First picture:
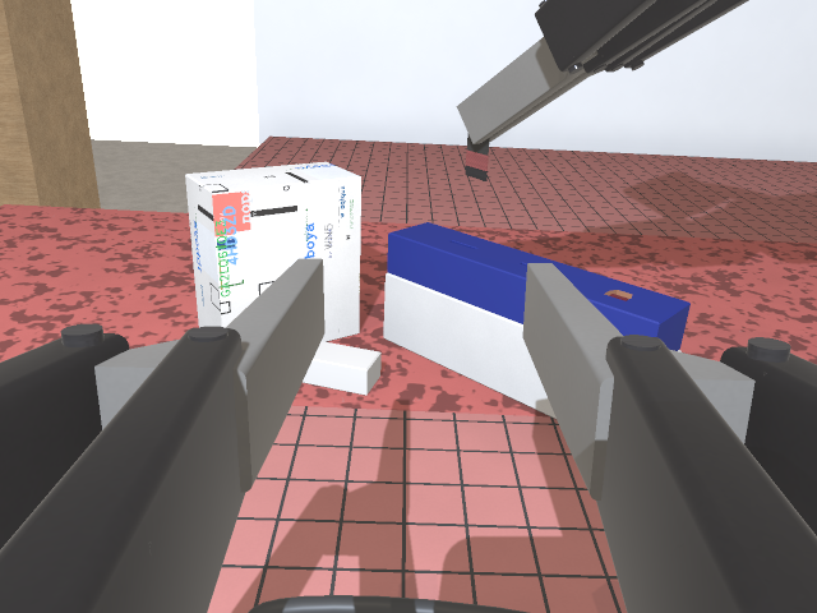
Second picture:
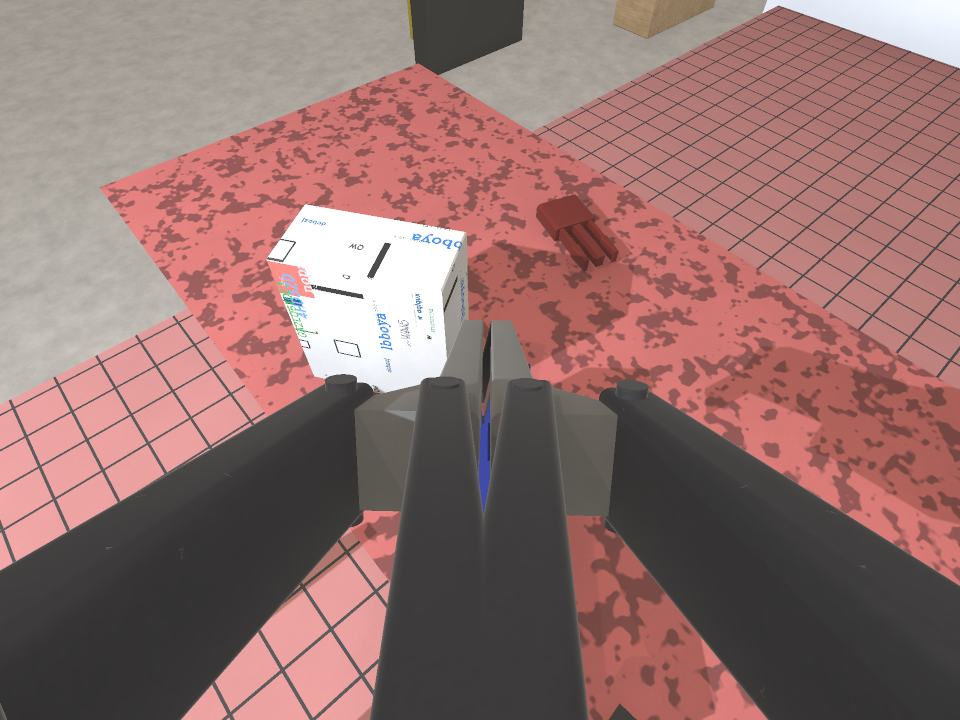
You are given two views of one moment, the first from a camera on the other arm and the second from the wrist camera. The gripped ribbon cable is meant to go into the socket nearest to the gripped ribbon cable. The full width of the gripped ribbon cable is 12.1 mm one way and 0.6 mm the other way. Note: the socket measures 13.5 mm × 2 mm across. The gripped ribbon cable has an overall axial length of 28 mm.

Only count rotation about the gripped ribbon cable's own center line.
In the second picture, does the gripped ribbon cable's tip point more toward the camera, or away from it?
away
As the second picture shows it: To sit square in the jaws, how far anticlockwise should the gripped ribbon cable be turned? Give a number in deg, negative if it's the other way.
10
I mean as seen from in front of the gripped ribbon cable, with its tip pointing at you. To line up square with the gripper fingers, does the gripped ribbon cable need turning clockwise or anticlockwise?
clockwise
